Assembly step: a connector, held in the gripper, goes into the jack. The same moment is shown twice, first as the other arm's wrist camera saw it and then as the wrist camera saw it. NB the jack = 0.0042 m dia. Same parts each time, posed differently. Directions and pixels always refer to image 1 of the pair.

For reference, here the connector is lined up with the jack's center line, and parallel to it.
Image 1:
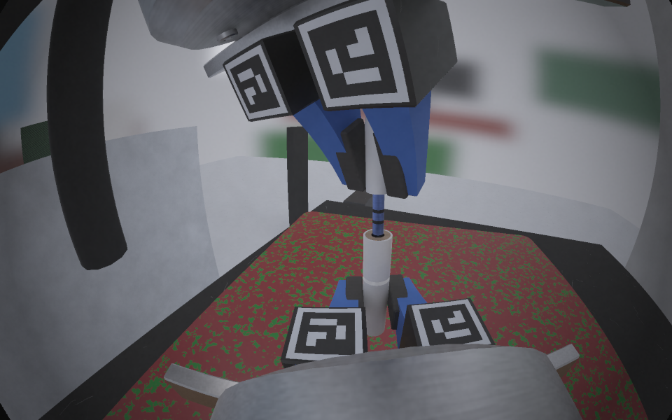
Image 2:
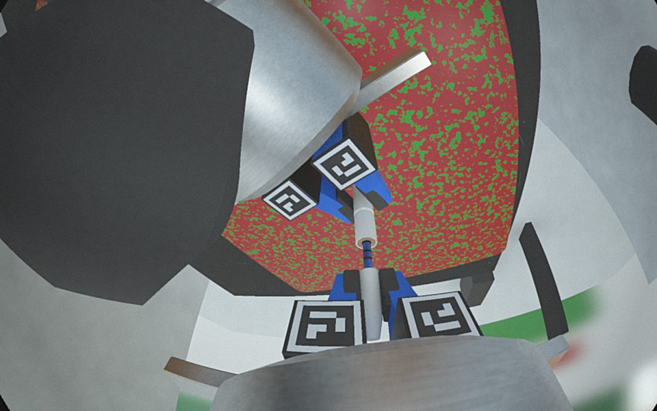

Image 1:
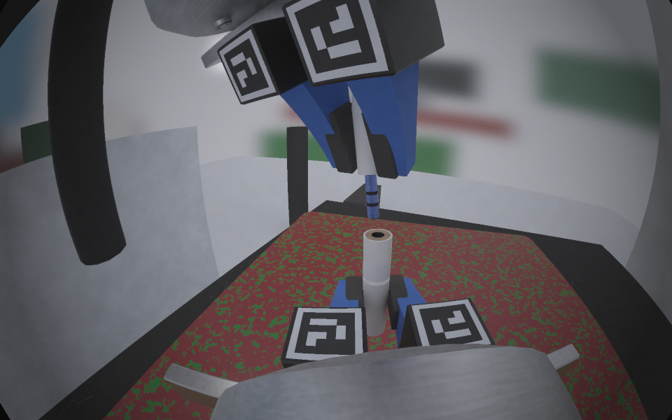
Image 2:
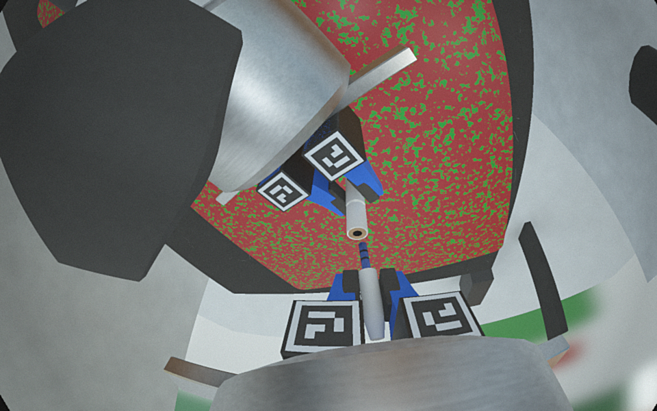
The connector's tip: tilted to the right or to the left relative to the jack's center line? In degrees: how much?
4° right

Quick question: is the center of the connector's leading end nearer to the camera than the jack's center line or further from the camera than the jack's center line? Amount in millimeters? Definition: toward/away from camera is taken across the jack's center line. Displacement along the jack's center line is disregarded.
1.0 mm further

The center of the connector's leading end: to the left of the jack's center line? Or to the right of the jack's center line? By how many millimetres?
1.5 mm left
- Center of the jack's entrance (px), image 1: (377, 234)

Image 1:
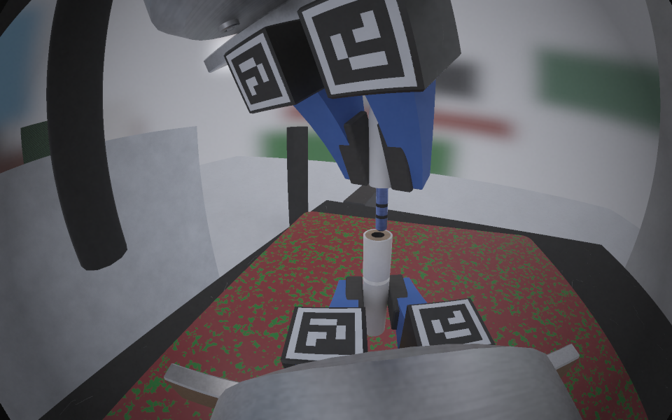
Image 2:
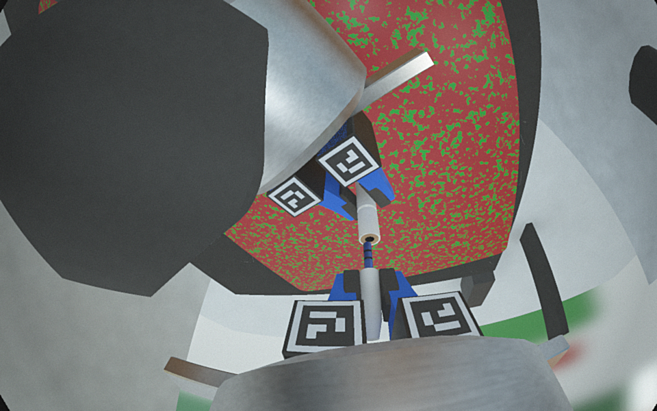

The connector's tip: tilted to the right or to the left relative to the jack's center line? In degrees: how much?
0°

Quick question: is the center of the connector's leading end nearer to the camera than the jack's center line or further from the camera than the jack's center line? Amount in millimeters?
0.8 mm nearer

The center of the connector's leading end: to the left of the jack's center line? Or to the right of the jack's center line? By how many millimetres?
1.0 mm right
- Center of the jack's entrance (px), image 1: (377, 234)

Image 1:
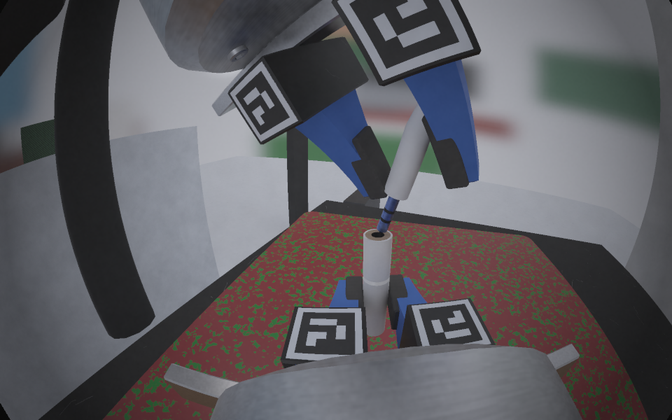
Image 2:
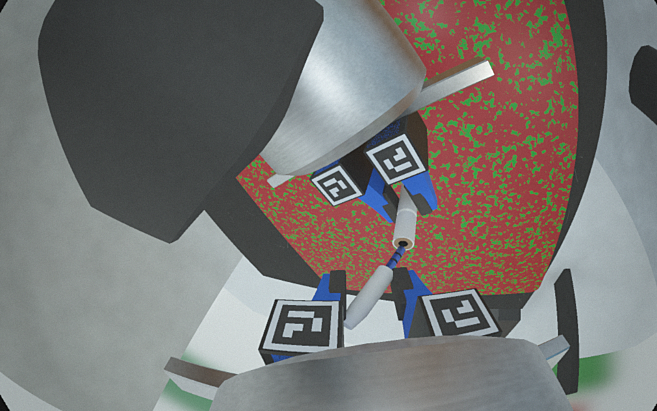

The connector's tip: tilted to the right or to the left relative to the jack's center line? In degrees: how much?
17° left

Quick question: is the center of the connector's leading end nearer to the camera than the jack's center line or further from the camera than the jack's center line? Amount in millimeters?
2.1 mm further

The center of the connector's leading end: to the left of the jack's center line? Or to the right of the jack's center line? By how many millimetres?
1.1 mm right
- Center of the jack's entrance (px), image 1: (377, 234)

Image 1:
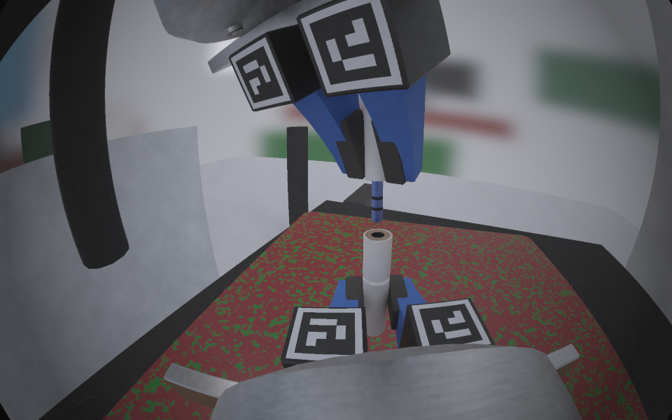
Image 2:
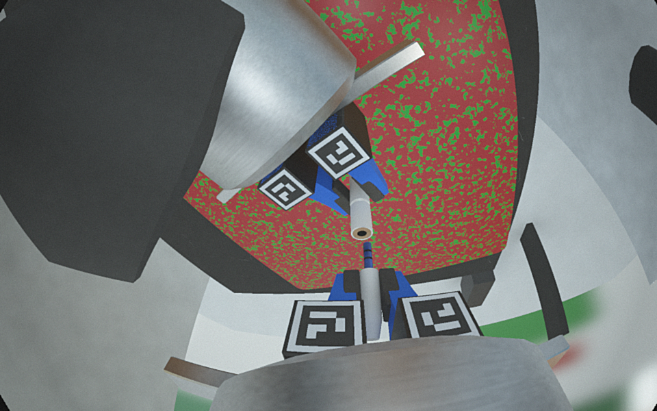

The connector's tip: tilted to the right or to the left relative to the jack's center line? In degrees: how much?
0°

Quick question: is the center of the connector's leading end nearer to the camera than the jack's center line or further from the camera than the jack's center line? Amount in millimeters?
3.5 mm further

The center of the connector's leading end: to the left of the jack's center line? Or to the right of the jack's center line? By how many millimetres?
0.4 mm left
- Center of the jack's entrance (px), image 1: (377, 234)

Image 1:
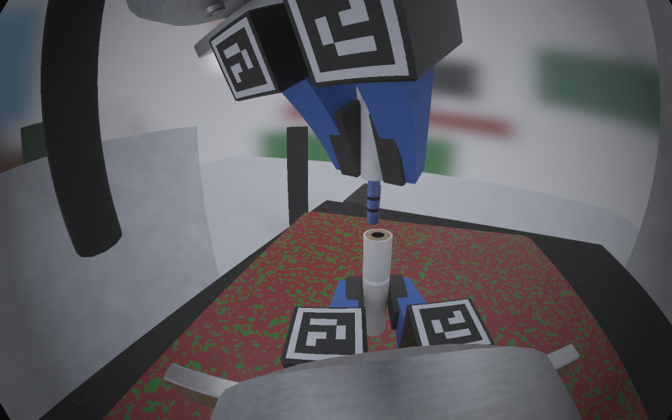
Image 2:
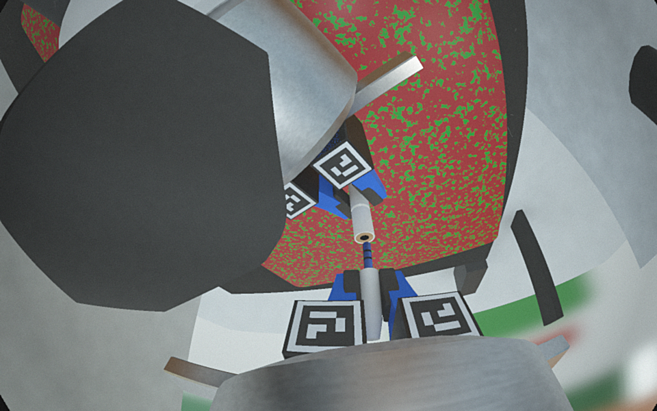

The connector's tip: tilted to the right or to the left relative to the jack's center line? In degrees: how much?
2° left

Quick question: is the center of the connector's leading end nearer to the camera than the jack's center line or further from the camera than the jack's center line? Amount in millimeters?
2.7 mm nearer

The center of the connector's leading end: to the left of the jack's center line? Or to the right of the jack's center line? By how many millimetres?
1.7 mm left
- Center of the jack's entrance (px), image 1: (377, 234)
